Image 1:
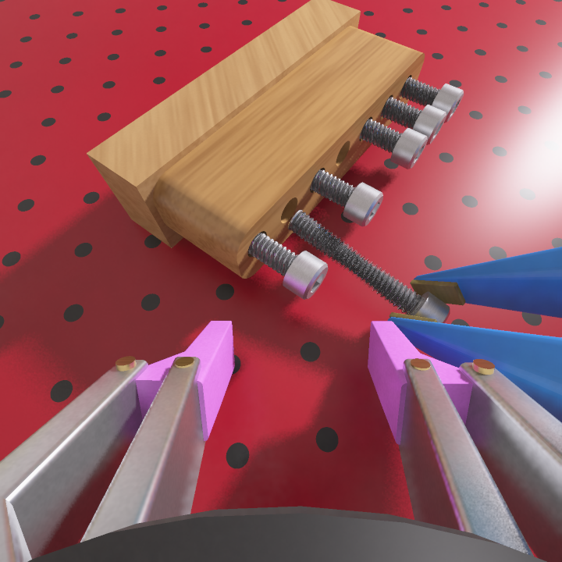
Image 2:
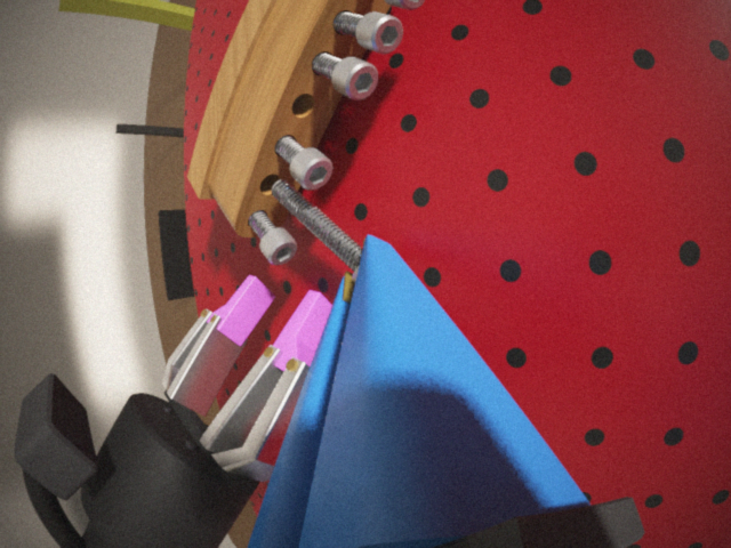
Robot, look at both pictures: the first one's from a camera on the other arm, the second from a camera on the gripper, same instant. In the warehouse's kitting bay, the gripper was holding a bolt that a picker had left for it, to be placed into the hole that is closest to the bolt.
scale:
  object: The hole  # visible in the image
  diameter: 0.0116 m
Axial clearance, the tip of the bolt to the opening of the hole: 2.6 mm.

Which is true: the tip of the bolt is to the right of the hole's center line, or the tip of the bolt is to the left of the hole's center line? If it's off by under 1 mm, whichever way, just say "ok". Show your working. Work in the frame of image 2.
Tip at [279, 187], hole at [270, 184]
Gap along the axis ≈ 2.6 mm
Pushed straight in, it lands at [276, 184]
Its miss has a component of 4.2 px right
Scale that way ≈ 2.06 px/mm
Offset = 4.2 / 2.06 = 2.0 mm
Final answer: right
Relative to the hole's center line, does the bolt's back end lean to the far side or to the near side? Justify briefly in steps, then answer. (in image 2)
Tip at [279, 187]
50 mm back along its center line: [349, 251]
If it were straight, that would be at [338, 252]
The difference has a component of 7.6 px to the far side
At about 1.24 px/mm, that's 7.6 / 1.24 = 6.1 mm
Its back end leans asin(6.1 / 50) = 7° that way, so its tip points to the near side
Final answer: far side
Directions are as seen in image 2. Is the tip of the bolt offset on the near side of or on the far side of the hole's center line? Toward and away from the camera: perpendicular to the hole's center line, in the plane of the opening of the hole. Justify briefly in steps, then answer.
Image 2: tip at [279, 187], hole at [270, 184]
Image 1: tip at [294, 219], hole at [289, 210]
Let g be the gap along the axis, d the offset away from image 2's camera, and s the offset to the right in image 2
s ≈ 2.0 mm
In image 2 it looks 3.9 mm out along the axis: 0.67 g + 0.74 d - 0.01 s = 3.9
In image 1 it looks 2.0 mm across the axis (down is positive): 0.93 d - 0.36 s = 2.0
Solving: g = 2.6 mm, d = 2.9 mm
Final answer: far side
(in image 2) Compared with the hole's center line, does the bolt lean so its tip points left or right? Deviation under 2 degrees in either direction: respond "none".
left
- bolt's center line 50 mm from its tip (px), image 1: [394, 291]
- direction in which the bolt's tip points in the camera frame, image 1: [-0.79, -0.60, 0.15]
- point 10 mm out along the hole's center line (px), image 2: [280, 195]
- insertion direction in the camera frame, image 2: [-0.62, -0.65, 0.44]
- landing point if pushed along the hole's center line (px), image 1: [289, 216]
